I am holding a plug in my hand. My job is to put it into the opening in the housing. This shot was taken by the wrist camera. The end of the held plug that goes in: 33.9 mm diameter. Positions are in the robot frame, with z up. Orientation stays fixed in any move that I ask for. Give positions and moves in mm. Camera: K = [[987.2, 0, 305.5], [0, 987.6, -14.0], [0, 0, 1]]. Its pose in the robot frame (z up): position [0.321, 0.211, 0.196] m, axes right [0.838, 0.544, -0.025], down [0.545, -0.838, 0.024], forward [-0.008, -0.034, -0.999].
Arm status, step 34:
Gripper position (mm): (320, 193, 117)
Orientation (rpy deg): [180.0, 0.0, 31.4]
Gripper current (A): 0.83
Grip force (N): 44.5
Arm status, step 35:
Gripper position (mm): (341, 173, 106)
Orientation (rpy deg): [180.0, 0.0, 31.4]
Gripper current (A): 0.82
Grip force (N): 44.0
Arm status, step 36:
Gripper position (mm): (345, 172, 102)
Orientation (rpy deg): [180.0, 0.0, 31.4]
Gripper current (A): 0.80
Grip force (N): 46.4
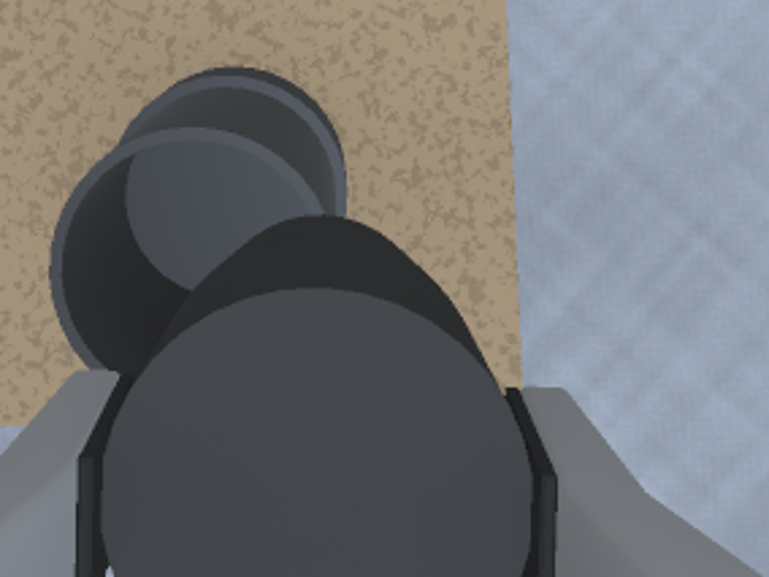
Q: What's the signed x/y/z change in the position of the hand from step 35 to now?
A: (4, -1, -4)
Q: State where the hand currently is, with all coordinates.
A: (345, 172, 102)
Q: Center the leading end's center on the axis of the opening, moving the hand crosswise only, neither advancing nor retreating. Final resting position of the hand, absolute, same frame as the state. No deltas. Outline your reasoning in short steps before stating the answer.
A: Now at (345, 172, 102)
Move by (-16, -6, 0)
x: 345 - 16 = 329
y: 172 - 6 = 166
z: 102 + 0 = 102
Answer: (329, 166, 102)
